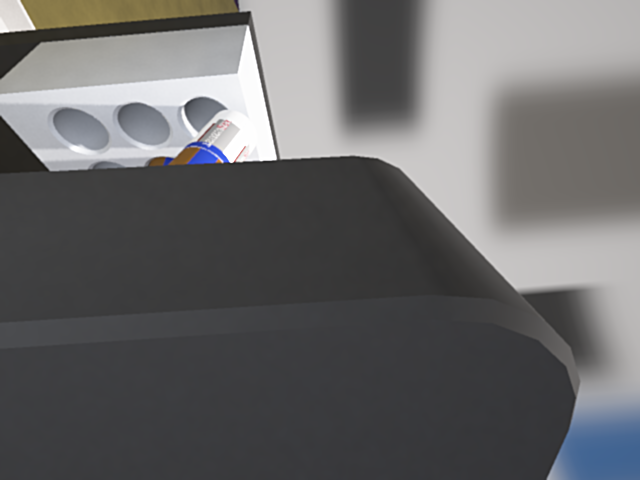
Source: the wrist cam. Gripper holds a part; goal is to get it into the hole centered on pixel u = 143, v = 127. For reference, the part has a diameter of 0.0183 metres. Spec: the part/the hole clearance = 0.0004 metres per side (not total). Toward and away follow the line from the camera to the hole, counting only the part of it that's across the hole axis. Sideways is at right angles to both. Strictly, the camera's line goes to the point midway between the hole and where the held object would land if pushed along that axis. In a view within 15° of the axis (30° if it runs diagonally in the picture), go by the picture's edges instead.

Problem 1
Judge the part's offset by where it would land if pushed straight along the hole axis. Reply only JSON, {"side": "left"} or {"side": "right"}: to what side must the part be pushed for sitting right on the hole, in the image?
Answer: {"side": "left"}
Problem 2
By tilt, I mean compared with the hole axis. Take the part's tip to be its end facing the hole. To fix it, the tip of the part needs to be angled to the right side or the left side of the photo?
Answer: It needs to be angled to the left side.
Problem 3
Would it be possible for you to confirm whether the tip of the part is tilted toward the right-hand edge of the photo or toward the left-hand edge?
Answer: It is tilted toward the right-hand edge.
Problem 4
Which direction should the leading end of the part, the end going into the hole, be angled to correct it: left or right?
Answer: left
